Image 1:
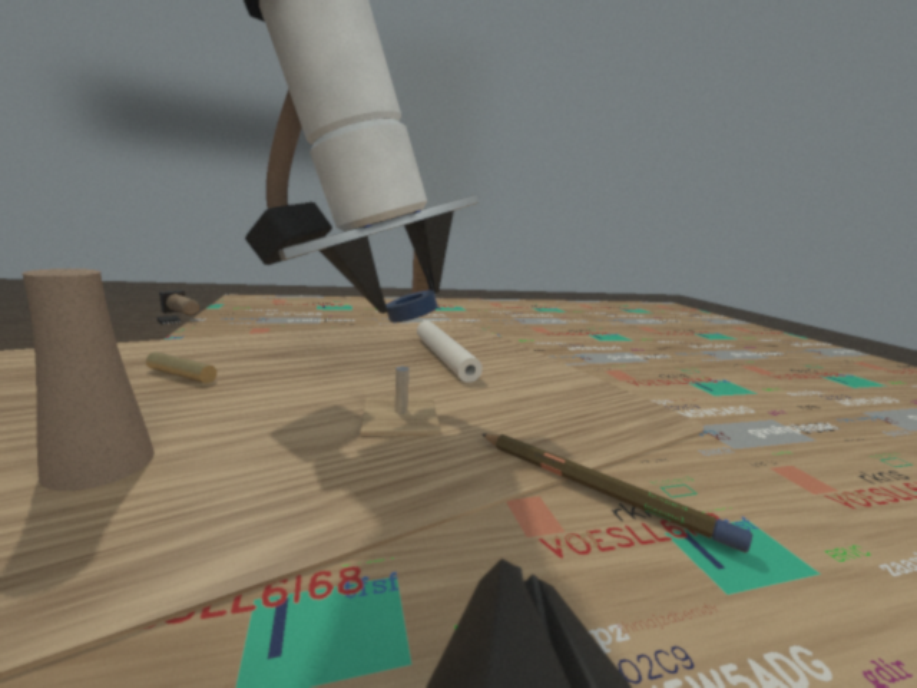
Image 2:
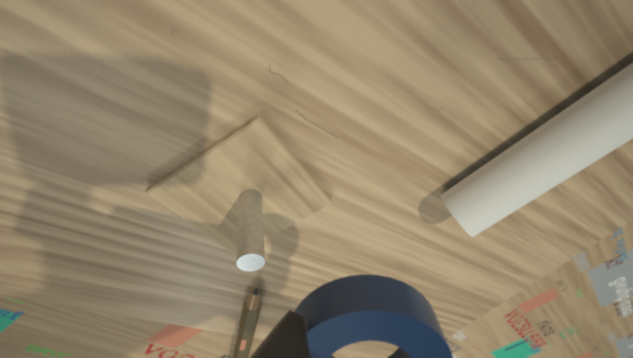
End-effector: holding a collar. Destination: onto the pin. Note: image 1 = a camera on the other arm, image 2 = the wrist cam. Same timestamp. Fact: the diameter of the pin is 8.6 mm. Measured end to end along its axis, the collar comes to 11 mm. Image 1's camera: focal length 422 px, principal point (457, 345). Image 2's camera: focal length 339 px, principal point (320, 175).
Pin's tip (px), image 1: (402, 368)
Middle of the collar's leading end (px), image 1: (413, 313)
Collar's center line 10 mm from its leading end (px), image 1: (409, 299)
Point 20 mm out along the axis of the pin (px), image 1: (403, 338)
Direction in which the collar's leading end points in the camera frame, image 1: [0.27, 0.92, 0.30]
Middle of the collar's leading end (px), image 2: (362, 334)
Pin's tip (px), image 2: (250, 262)
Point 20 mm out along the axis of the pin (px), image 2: (251, 324)
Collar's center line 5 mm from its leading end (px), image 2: (365, 352)
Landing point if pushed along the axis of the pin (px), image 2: (336, 236)
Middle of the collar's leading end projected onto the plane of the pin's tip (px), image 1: (412, 355)
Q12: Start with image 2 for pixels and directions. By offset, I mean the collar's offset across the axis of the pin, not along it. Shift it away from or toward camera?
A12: Away
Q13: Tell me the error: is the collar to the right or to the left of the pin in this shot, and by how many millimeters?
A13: To the right, 27.1 millimeters
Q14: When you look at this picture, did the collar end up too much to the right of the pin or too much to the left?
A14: right
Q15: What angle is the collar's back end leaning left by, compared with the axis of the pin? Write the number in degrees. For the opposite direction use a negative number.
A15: 8
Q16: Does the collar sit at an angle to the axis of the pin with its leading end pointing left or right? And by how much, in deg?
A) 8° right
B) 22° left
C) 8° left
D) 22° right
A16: A
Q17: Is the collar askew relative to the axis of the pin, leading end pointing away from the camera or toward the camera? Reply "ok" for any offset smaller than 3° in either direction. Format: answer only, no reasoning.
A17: Away
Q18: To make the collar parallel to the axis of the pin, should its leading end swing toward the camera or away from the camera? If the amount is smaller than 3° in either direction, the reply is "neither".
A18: Toward
